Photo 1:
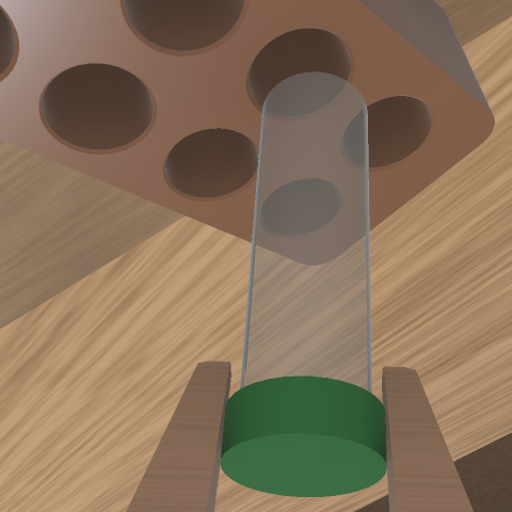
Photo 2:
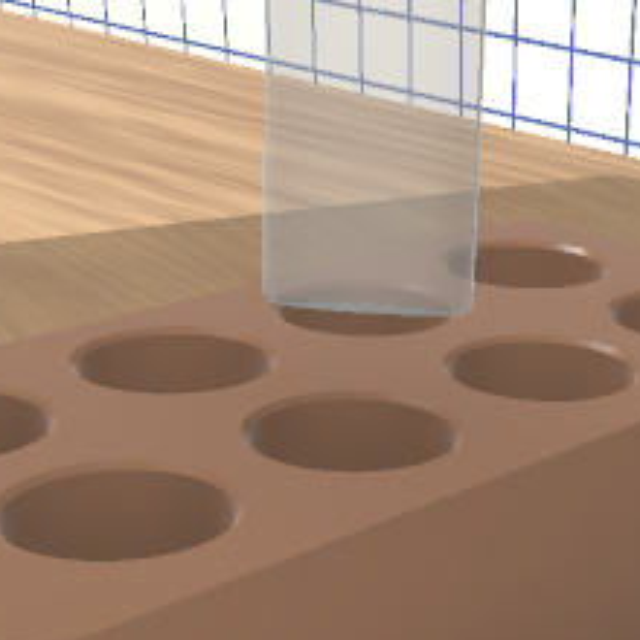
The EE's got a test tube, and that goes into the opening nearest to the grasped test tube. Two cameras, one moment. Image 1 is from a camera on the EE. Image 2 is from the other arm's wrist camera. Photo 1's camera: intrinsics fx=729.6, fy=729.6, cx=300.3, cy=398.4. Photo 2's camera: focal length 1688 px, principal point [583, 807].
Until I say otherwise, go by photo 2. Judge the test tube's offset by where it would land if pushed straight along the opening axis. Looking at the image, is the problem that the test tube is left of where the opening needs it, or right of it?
It's right of it.

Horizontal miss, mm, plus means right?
2.4 mm

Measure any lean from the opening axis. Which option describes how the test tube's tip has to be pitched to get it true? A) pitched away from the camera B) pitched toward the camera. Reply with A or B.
A

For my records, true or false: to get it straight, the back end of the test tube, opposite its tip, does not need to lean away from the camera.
True

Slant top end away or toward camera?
toward

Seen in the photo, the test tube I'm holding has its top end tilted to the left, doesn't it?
No

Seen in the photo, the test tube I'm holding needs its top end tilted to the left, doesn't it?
Yes

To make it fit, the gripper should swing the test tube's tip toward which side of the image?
Right
